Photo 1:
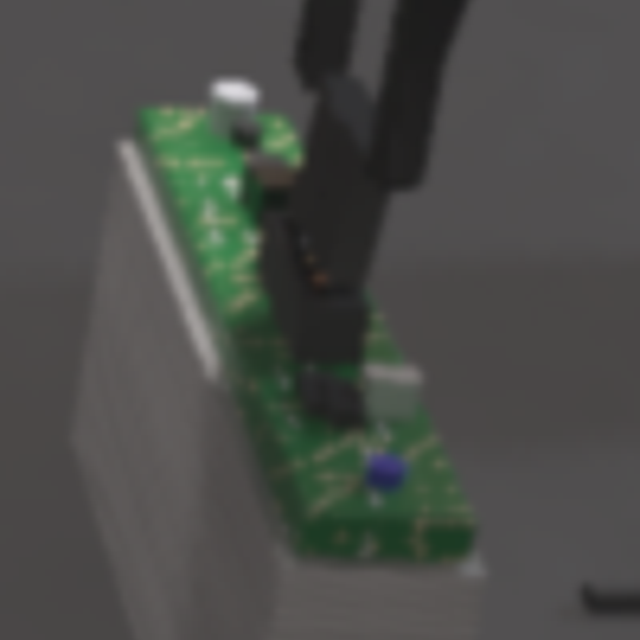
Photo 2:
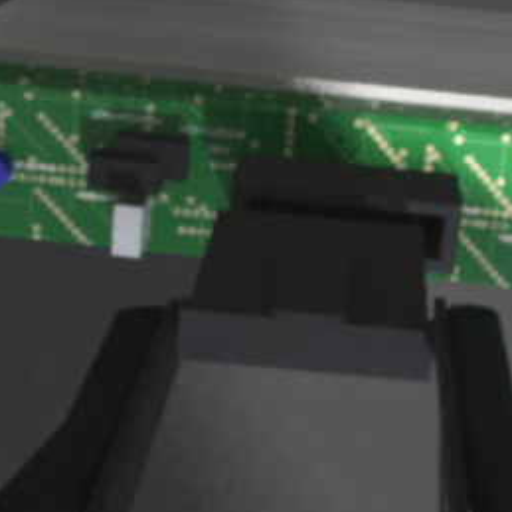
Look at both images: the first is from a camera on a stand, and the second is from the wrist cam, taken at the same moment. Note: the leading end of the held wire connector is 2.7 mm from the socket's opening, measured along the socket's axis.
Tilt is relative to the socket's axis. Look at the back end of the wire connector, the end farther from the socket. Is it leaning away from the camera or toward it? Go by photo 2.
Away

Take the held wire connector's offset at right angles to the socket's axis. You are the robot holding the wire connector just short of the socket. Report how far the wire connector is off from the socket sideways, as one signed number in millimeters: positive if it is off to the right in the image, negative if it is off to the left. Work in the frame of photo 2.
-2.8 mm
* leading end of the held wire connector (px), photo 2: [318, 236]
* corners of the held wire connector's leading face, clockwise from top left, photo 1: [285, 205], [325, 211], [364, 290], [323, 284]

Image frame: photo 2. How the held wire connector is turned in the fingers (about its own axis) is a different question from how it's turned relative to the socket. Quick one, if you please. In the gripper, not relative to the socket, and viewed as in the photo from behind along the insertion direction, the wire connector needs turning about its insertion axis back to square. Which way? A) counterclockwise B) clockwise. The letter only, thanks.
A

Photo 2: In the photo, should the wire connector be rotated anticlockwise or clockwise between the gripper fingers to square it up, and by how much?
It should be rotated 6° anticlockwise between the fingers.
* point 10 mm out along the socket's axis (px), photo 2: [339, 271]
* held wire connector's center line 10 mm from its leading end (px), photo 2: [312, 289]
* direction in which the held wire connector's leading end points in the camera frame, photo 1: [-0.26, 0.94, 0.21]
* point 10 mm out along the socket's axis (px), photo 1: [329, 186]
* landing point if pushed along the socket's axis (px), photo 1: [321, 266]
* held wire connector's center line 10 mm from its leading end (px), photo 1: [344, 177]
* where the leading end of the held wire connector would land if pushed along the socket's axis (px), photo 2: [320, 225]
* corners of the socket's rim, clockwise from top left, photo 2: [244, 195], [446, 216], [440, 260], [241, 240]
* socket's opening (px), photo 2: [343, 228]
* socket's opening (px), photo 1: [317, 256]
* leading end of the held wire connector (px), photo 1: [324, 247]

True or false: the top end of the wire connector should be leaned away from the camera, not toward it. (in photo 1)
False

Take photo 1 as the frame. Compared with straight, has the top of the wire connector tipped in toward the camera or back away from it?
It has tipped 2 degrees back away from the camera.
